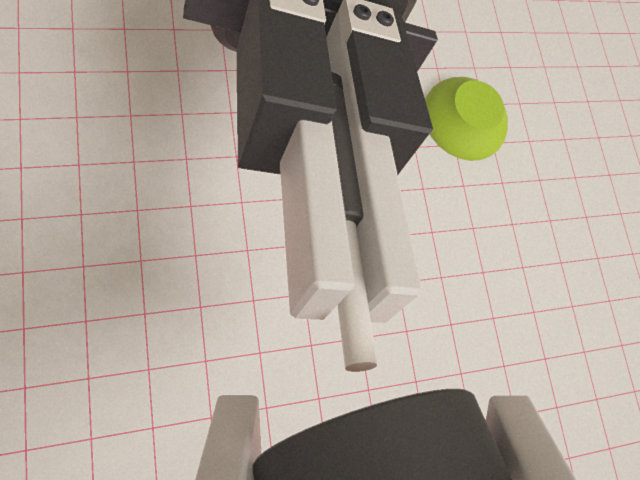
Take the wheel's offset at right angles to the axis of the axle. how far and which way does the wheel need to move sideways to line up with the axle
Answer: 1.3 mm right

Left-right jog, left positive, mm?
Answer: -1.3 mm

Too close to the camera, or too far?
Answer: Too far.

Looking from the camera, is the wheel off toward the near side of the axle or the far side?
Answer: Far side

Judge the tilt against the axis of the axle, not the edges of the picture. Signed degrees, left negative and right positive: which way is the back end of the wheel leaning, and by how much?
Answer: +11°
